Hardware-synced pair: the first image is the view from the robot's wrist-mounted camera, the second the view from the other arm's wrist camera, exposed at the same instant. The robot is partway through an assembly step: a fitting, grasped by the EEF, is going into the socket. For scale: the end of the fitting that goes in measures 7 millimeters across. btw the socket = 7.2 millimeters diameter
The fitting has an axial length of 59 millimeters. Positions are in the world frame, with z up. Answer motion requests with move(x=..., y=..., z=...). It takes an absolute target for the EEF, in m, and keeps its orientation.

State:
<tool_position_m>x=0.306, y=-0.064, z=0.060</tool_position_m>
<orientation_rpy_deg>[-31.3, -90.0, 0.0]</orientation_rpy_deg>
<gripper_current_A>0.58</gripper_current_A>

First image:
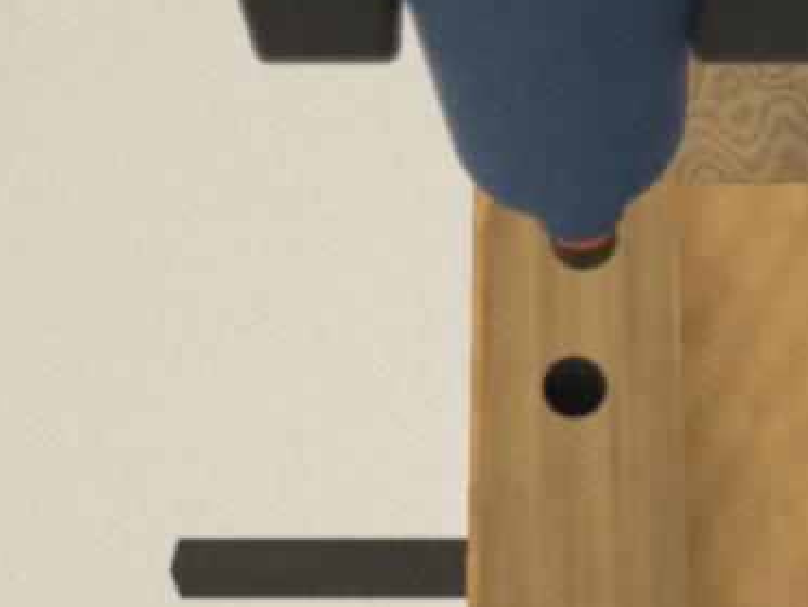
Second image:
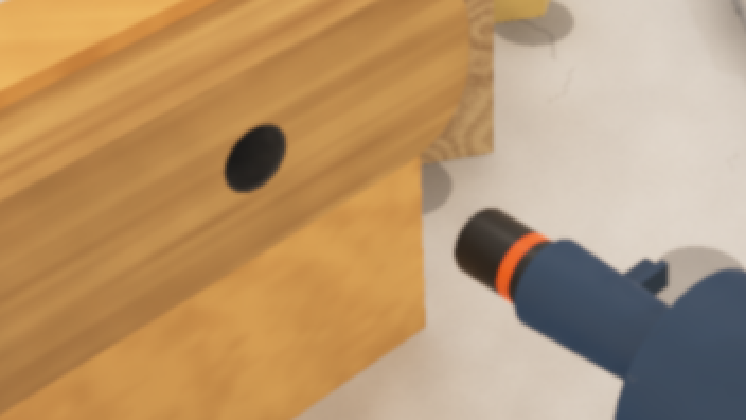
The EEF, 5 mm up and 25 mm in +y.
move(x=0.306, y=-0.039, z=0.065)
